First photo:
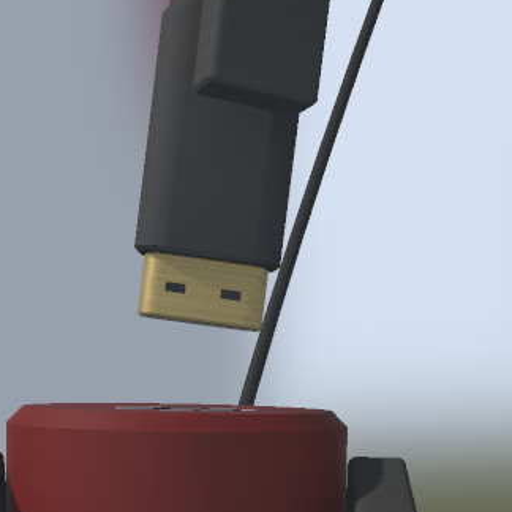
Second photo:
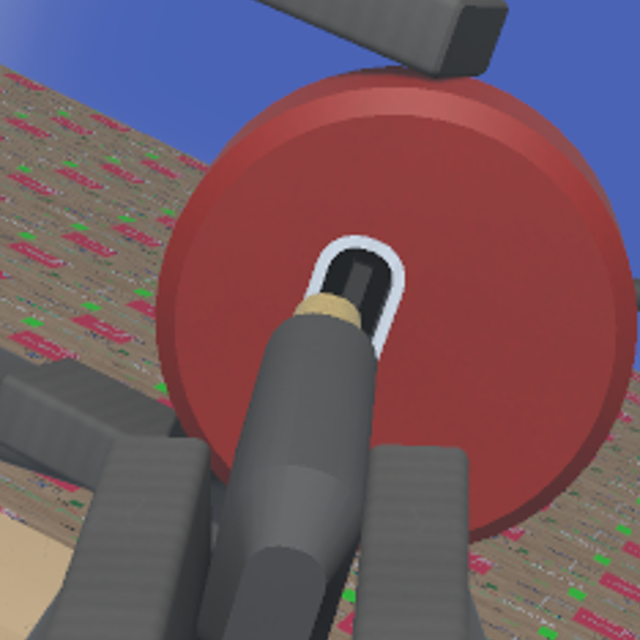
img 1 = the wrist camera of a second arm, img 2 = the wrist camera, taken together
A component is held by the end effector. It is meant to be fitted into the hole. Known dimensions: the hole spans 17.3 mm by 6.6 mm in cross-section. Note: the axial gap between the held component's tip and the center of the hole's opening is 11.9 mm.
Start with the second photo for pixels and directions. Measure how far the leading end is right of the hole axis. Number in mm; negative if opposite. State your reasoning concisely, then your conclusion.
Leading end at (310, 375), hole at (340, 330)
Gap along the axis ≈ 11.9 mm
Pushed straight in, it lands at (320, 341)
Its miss has a component of 17.5 px left
Scale that way ≈ 10.02 px/mm
Offset = 17.5 / 10.02 = 1.7 mm
Final answer: -1.7
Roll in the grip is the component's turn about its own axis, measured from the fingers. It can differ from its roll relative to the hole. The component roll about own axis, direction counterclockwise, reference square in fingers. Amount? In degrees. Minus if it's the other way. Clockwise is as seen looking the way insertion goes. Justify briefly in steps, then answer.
Across its leading end, its midline runs from (278, 366) to (343, 384)
Square in the fingers, that would run from (277, 374) to (344, 376)
So it's rolled about 15° clockwise
Final answer: -15
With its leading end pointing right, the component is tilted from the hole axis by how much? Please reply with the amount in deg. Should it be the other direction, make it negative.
-2
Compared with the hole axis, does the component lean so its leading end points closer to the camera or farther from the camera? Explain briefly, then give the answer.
If it were straight, the component would be seen about 17° from end-on
It's seen about 24° from end-on
Its back end leans 24 - 17 = 7° farther from the camera, so its leading end points closer to the camera
Final answer: closer
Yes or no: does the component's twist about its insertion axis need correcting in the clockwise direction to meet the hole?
Yes
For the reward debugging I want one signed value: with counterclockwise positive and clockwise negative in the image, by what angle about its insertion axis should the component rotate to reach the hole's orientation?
-3°
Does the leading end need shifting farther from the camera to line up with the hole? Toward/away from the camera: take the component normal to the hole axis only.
no
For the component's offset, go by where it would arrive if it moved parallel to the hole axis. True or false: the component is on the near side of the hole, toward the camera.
False
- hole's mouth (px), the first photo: (185, 409)
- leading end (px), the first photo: (199, 322)
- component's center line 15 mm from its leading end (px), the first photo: (212, 213)
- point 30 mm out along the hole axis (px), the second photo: (319, 422)
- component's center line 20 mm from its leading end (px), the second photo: (296, 466)
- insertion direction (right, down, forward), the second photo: [0.03, -0.35, 0.94]
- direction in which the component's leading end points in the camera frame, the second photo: [0.02, -0.46, 0.89]
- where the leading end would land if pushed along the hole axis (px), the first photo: (198, 409)
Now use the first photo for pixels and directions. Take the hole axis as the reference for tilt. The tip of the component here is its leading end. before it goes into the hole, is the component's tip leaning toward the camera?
yes
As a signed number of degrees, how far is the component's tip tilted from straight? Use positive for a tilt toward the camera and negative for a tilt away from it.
+3°
